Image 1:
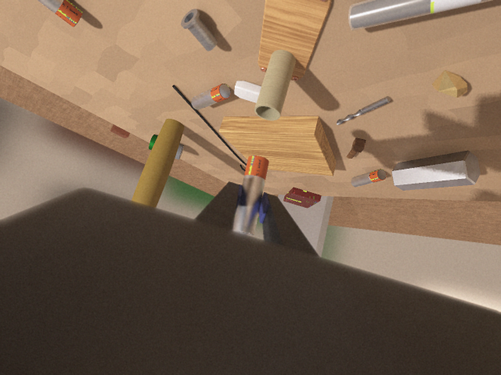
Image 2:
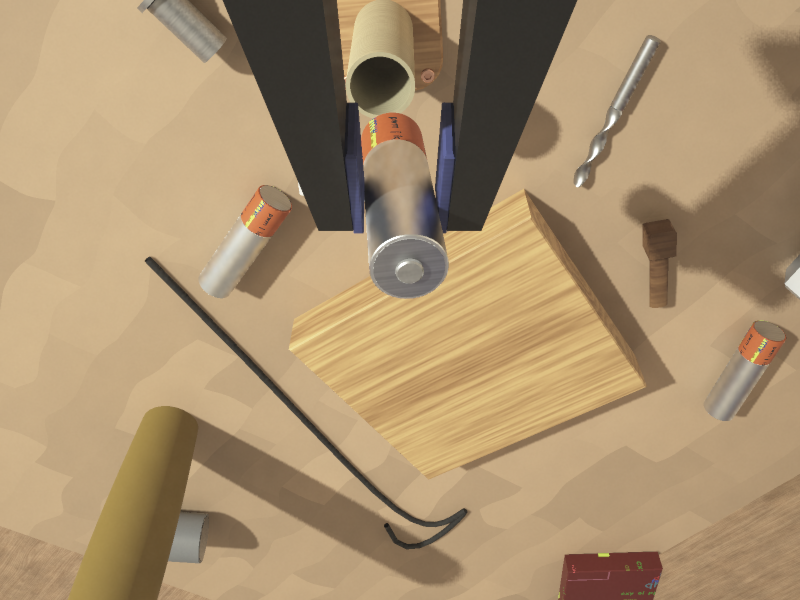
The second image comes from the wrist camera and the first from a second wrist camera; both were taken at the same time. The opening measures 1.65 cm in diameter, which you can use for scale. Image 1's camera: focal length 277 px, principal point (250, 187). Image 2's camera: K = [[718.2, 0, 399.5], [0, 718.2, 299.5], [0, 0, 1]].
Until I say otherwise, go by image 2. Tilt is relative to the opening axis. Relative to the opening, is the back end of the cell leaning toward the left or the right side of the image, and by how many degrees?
Toward the right side, 4.1 degrees
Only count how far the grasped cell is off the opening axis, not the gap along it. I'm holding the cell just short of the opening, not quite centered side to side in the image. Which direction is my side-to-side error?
Rightward.
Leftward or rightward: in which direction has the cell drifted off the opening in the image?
Rightward
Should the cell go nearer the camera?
No
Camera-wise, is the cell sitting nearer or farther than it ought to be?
nearer
